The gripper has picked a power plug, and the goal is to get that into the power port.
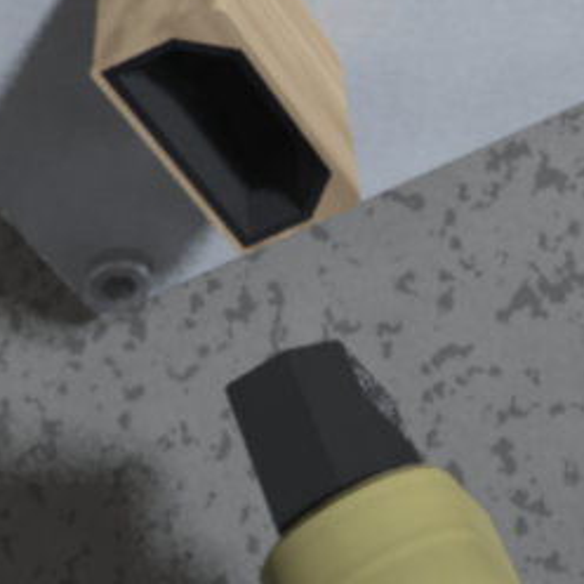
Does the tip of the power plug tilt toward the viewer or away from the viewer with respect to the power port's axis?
Toward

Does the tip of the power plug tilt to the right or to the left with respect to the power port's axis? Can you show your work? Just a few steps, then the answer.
Tip at x=318, y=396
10 mm back along its center line: x=381, y=545
If it were straight, that would be at x=333, y=542
The difference has a component of 48.4 px to the right
At about 16.21 px/mm, that's 48.4 / 16.21 = 3.0 mm
Its back end leans asin(3.0 / 10) = 17° that way, so its tip points to the left
Answer: Left

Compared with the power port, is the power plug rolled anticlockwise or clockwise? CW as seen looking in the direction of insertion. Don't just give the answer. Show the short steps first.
Across its tip, its midline runs from x=271, y=425 to x=366, y=367
Matched to the power port, that would run from x=273, y=426 to x=364, y=366
So it's rolled about 5° clockwise
Answer: Clockwise

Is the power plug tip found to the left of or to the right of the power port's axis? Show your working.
Tip at x=318, y=396, power port at x=231, y=138
Gap along the axis ≈ 14.2 mm
Pushed straight in, it lands at x=302, y=228
Its miss has a component of 63.3 px to the right
Scale that way ≈ 13.54 px/mm
Offset = 63.3 / 13.54 = 4.7 mm
Answer: Right

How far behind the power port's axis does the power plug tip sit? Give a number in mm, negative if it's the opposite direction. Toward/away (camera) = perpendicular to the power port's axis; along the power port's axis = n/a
+10.0

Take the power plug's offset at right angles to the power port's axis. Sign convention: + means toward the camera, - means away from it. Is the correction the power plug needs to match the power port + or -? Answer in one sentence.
The correction is +.
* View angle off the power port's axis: 45°
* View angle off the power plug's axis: 69°
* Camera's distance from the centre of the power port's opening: 10.8 cm
